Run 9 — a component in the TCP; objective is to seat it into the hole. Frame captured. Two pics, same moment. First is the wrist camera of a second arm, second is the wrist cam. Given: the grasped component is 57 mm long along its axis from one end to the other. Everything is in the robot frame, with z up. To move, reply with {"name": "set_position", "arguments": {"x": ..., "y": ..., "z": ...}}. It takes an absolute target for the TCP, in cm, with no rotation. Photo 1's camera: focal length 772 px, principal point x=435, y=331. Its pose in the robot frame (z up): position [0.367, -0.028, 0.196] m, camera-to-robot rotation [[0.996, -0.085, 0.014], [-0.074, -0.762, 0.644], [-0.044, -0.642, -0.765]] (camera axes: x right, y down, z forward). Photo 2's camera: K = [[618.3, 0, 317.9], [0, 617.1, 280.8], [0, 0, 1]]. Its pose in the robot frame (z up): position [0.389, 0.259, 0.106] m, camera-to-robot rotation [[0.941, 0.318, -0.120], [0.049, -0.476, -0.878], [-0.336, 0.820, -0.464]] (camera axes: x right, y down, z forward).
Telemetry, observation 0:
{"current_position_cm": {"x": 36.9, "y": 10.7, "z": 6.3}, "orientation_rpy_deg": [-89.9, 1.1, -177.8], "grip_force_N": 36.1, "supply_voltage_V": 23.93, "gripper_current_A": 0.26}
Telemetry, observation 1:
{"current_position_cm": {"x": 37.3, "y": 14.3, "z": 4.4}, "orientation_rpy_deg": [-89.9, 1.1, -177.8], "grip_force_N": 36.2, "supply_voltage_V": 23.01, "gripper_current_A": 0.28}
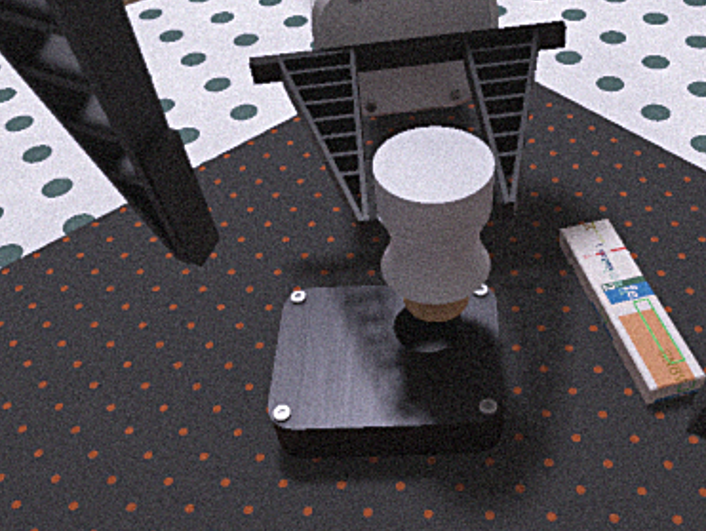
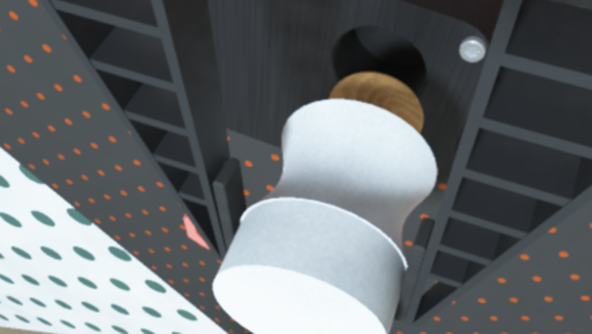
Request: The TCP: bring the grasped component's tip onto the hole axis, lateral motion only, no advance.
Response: {"name": "set_position", "arguments": {"x": 36.9, "y": 14.3, "z": 4.4}}
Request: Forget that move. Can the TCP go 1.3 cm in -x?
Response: {"name": "set_position", "arguments": {"x": 36.0, "y": 14.3, "z": 4.4}}
